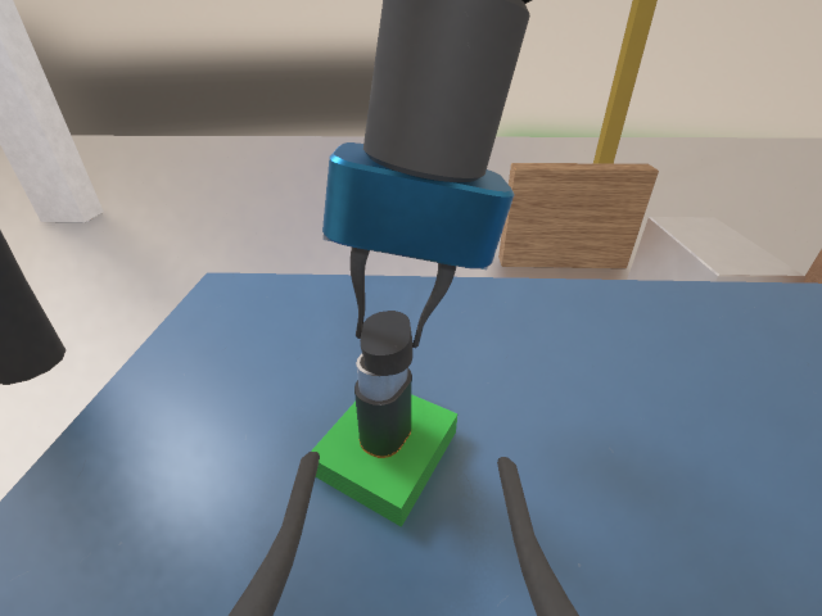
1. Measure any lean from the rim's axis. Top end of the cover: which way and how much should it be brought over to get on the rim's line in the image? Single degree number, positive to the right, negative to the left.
6.4°
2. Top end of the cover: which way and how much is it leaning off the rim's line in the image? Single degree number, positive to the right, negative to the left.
-6.4°
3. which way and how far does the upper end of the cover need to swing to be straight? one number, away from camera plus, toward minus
+3.0°
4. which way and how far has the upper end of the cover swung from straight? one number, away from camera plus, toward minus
-3.0°
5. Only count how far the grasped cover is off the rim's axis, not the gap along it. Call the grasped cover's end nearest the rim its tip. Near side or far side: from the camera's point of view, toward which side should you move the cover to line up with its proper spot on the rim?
Far side
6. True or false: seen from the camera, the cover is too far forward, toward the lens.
True
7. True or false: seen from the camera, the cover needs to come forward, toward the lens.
False
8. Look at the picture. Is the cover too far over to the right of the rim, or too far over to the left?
right
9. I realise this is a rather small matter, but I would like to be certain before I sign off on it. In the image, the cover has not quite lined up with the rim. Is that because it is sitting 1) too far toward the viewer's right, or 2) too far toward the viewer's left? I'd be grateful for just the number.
1
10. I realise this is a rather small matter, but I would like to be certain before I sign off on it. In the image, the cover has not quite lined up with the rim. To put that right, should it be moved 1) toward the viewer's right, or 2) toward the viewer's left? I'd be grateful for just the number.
2
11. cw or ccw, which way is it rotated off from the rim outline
ccw
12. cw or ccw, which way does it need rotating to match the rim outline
cw
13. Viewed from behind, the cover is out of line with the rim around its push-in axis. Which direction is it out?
Counterclockwise
